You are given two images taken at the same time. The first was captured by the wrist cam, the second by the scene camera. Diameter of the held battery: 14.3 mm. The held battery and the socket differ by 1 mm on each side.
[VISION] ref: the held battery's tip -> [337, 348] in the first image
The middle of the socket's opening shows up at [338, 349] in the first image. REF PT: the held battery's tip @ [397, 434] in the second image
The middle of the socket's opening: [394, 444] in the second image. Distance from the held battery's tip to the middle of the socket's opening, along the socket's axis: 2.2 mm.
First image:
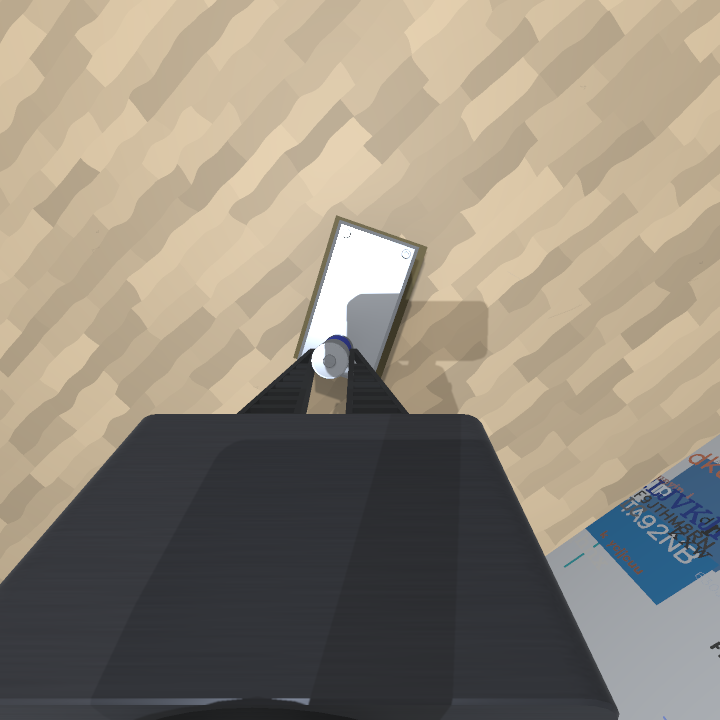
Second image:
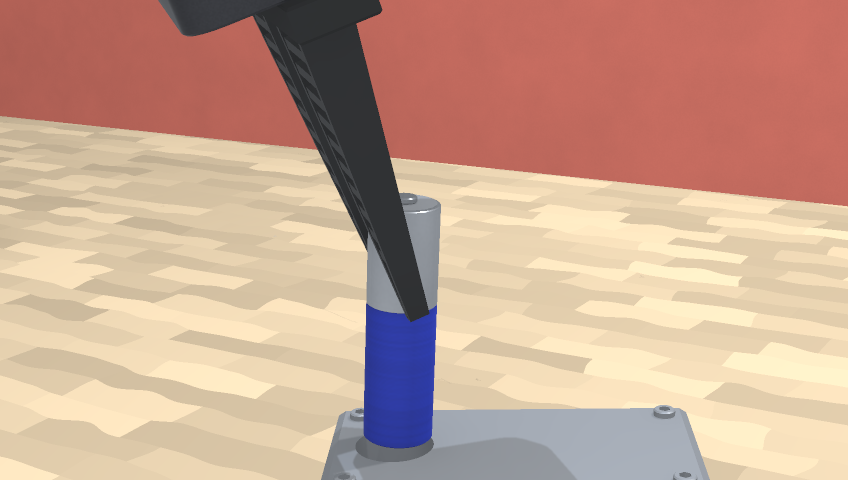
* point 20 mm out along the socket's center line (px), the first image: [334, 356]
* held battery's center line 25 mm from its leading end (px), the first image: [334, 353]
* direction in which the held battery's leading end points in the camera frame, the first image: [0.00, -0.12, 0.99]
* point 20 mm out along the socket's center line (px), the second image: [390, 354]
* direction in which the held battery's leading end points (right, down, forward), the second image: [-0.03, 0.96, 0.28]
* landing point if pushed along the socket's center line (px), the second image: [398, 444]
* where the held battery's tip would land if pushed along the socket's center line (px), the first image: [338, 348]
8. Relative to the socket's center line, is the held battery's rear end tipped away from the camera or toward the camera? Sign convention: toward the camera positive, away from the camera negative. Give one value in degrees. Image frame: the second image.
1
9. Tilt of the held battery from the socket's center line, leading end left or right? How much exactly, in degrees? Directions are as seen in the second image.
4° left
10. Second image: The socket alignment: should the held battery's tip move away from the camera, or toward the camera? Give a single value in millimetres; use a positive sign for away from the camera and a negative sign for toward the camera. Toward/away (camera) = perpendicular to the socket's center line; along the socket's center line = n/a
-0.2
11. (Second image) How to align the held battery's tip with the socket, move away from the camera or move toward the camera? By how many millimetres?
0.2 mm toward
